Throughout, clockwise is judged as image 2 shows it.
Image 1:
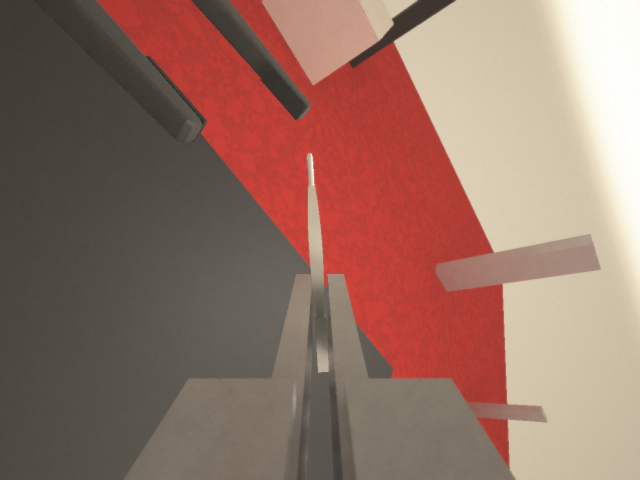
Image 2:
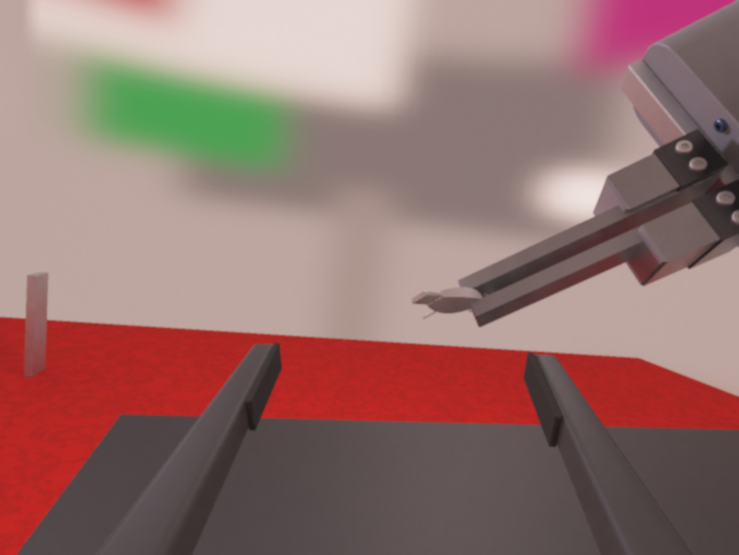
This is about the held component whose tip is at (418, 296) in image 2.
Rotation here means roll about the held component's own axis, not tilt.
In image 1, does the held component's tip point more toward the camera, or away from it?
Away

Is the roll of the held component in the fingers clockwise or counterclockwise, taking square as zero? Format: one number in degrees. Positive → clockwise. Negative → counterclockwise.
0
